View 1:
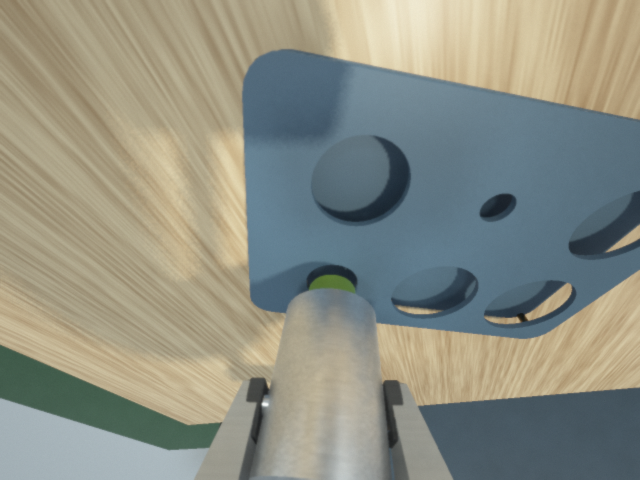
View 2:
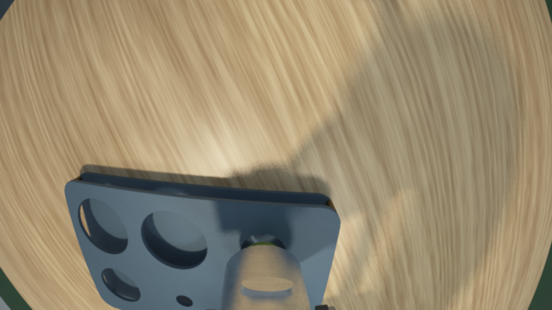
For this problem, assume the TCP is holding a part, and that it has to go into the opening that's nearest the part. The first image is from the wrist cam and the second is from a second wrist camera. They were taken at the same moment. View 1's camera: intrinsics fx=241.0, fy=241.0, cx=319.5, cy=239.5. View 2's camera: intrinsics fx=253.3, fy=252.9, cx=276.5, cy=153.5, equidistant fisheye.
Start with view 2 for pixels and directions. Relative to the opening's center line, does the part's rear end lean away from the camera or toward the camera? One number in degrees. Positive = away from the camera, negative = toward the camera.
-1
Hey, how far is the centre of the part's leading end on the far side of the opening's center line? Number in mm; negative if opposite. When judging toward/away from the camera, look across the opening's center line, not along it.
0
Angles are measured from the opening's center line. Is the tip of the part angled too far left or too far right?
Too far left
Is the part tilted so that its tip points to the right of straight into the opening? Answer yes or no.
no
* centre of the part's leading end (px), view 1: (332, 289)
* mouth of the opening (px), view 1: (331, 283)
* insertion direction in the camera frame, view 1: [0.02, -0.63, 0.77]
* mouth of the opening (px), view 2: (263, 252)
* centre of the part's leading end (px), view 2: (262, 256)
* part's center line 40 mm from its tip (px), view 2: (264, 304)
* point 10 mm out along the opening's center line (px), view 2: (262, 262)
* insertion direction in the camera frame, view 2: [0.00, -0.27, 0.96]
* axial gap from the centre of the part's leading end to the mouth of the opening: 5 mm
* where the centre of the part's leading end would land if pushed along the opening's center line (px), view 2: (263, 252)
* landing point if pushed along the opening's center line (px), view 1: (332, 283)
